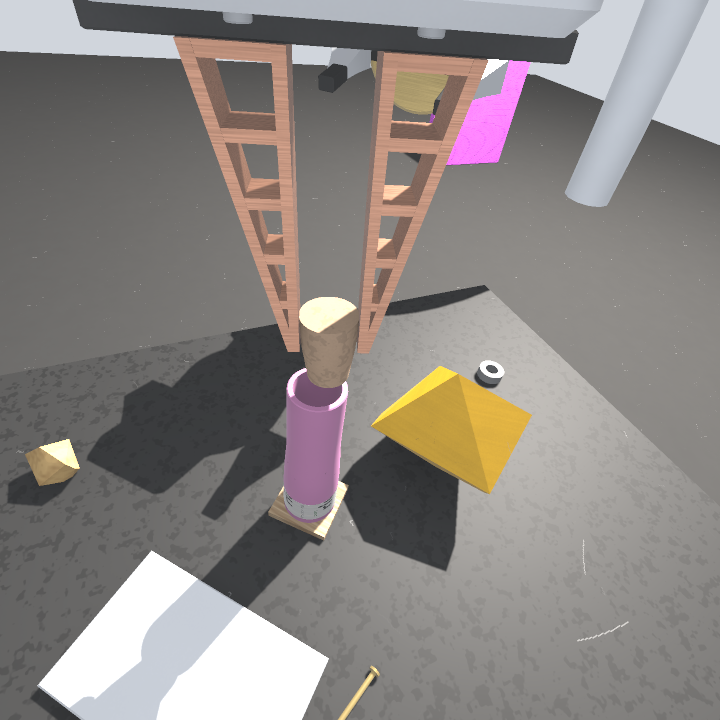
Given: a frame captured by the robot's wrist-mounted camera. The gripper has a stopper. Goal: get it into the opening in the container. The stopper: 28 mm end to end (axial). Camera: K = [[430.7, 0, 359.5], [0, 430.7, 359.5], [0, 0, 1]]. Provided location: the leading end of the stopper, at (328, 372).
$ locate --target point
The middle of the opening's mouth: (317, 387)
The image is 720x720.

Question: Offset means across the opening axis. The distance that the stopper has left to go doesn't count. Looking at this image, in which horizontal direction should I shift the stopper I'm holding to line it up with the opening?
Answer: To the left.
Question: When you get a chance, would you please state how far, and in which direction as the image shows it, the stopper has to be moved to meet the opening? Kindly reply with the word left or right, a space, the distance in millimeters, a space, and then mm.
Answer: left 3.5 mm
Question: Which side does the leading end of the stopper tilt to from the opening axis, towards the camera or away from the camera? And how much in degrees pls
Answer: 0°
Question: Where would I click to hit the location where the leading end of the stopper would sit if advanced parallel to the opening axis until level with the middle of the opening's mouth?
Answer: (326, 391)
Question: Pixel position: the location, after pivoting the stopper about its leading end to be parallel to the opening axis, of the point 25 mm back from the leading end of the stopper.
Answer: (332, 322)
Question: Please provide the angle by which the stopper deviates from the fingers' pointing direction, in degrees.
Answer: 0°
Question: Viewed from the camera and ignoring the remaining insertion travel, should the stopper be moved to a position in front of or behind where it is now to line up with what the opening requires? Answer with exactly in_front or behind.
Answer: behind
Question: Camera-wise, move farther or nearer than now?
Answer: Farther
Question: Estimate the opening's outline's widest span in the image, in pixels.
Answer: 50 px
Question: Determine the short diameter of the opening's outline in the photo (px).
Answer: 37 px
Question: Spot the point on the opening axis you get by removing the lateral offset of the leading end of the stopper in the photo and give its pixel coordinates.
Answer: (319, 369)
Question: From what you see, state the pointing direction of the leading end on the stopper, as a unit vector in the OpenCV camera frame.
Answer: [-0.07, 0.72, 0.69]
